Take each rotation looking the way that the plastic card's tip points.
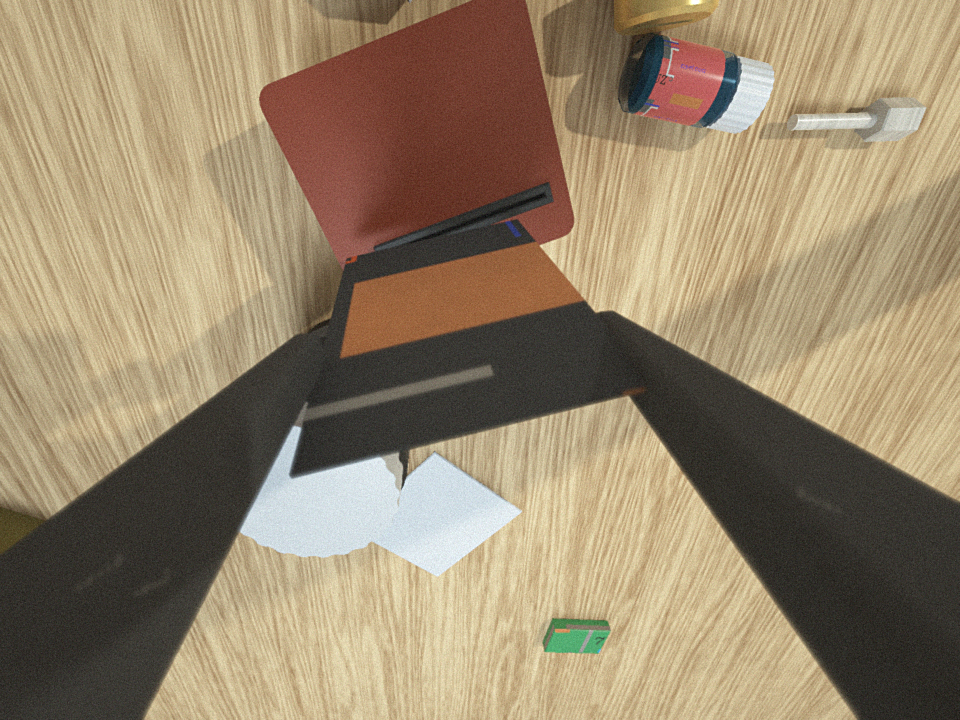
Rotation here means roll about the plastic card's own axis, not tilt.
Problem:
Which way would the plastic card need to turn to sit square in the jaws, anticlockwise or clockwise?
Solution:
clockwise
